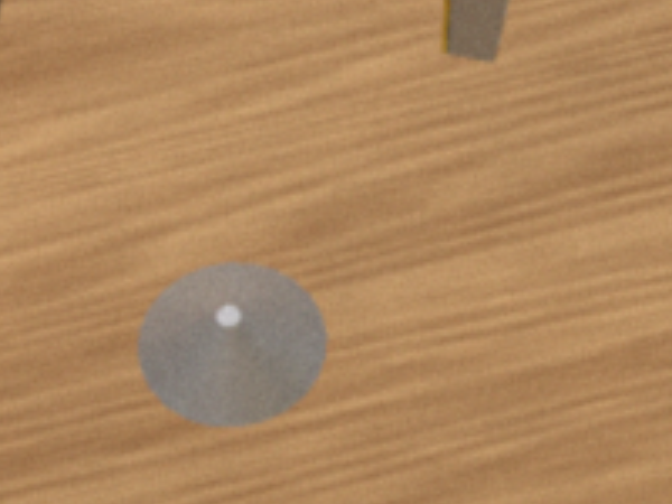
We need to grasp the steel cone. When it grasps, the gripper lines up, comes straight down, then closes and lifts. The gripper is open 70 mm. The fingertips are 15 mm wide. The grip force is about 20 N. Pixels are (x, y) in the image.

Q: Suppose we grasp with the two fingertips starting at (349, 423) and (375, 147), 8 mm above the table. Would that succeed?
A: No.
